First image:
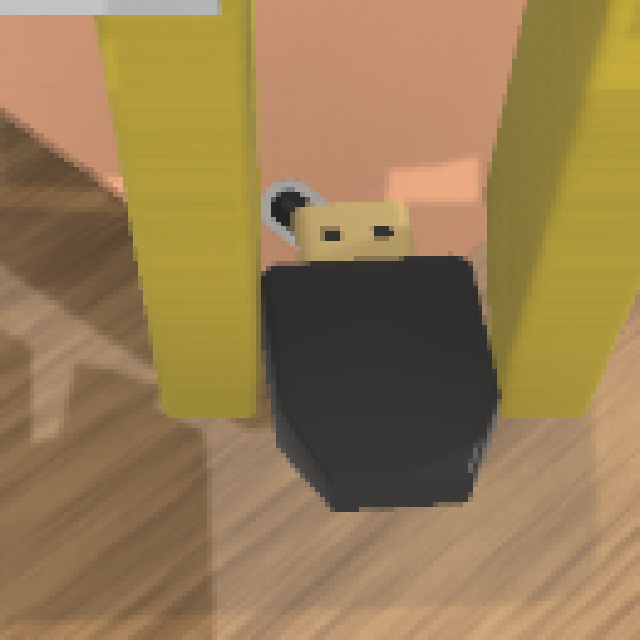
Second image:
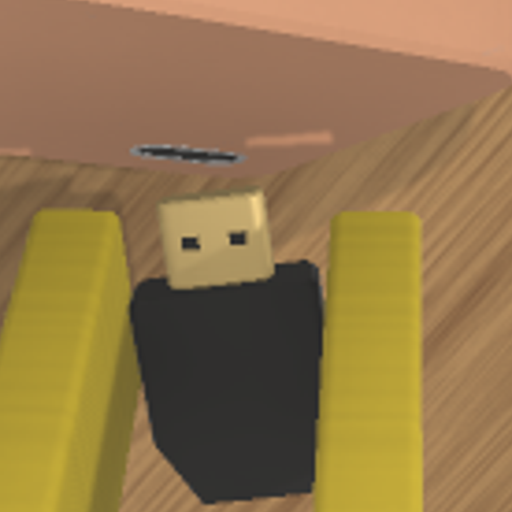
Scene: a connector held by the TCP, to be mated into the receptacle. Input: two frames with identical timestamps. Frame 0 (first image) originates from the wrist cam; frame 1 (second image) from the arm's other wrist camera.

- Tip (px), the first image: (349, 212)
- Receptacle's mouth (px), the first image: (320, 230)
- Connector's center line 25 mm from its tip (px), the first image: (401, 489)
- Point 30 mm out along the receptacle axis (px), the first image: (350, 377)
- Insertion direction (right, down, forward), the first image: [-0.05, -0.41, 0.91]
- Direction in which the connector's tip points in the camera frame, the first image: [-0.12, -0.79, 0.60]
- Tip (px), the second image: (208, 194)
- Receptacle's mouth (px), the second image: (188, 154)
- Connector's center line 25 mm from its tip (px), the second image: (258, 486)
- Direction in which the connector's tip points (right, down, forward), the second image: [-0.12, -0.96, -0.24]
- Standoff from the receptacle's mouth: 4 mm
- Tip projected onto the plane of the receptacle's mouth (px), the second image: (207, 146)
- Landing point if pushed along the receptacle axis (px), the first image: (345, 197)
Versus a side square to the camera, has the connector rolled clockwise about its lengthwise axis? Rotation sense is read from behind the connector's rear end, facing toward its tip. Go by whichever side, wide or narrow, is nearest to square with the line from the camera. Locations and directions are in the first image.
Yes
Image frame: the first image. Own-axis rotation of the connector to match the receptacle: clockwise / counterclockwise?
Clockwise
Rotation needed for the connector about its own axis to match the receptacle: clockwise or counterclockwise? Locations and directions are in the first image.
Clockwise
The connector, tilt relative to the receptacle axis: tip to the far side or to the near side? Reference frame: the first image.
Near side
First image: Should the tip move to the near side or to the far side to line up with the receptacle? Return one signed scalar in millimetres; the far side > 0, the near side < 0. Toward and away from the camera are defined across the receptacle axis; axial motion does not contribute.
2
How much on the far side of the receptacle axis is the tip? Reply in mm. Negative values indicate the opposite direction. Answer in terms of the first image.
-2
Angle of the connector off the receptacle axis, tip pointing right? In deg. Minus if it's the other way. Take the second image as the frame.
-8
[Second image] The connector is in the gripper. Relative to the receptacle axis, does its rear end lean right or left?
Right
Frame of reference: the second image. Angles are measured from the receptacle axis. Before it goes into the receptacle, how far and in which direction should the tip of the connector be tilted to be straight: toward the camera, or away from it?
28° away from the camera
